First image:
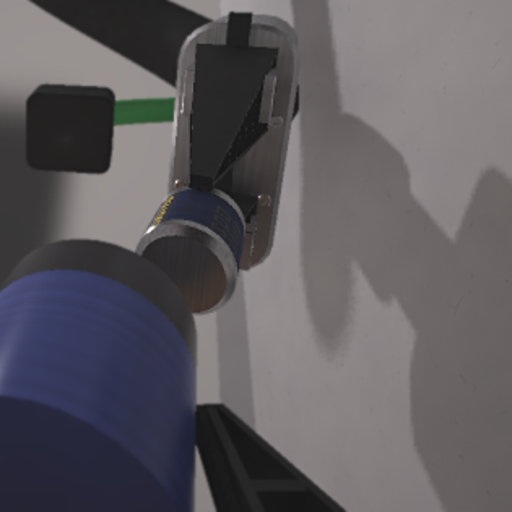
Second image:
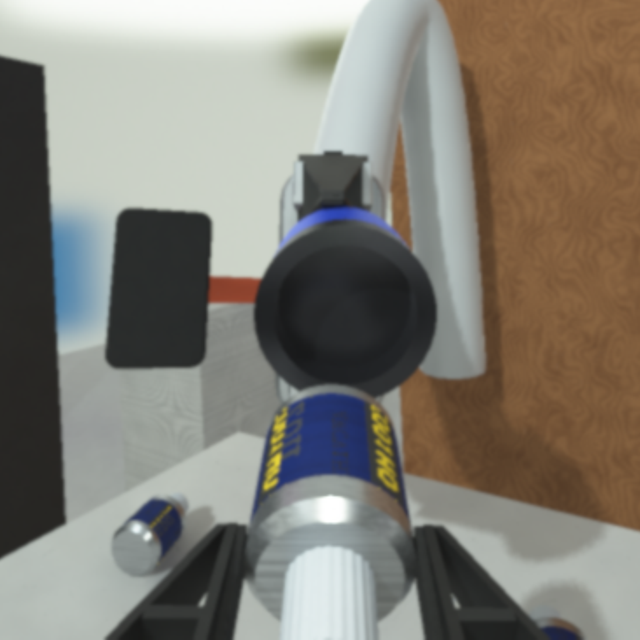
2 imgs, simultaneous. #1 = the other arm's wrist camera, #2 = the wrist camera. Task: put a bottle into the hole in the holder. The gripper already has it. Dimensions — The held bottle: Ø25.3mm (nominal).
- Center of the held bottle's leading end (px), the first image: (181, 274)
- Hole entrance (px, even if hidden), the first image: (93, 328)
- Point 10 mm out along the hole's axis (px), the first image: (102, 300)
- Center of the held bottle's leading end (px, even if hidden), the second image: (331, 434)
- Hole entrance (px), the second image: (345, 316)
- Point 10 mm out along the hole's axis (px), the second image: (346, 330)
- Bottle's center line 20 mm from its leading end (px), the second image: (330, 518)
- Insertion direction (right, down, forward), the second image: [-0.01, -0.13, 0.99]
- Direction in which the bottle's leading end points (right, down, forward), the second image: [0.00, -0.28, 0.96]
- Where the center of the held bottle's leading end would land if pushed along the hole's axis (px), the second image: (331, 386)
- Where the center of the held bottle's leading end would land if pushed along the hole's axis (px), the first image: (177, 332)
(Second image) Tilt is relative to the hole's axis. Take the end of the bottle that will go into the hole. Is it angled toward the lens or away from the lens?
Toward the lens
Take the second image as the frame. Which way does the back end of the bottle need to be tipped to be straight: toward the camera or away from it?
The back end needs to be tipped toward the camera.
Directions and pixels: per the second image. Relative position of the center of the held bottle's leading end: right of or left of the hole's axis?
Left
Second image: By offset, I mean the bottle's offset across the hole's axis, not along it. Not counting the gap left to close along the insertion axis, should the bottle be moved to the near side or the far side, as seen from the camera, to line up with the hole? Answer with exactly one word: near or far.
near
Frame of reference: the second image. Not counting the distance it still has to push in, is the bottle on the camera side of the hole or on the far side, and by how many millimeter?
On the far side, 17 mm.
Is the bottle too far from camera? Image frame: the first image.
No
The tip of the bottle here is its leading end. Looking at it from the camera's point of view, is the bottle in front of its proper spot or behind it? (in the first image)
front
